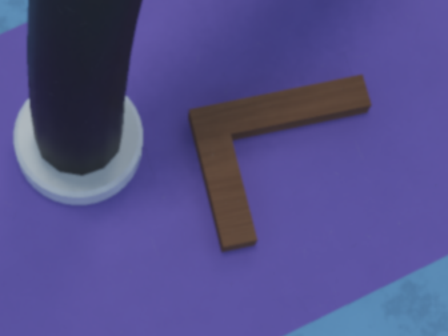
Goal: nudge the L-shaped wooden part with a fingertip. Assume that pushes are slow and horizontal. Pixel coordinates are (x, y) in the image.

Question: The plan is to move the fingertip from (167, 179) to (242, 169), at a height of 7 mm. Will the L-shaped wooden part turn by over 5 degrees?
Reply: Yes.
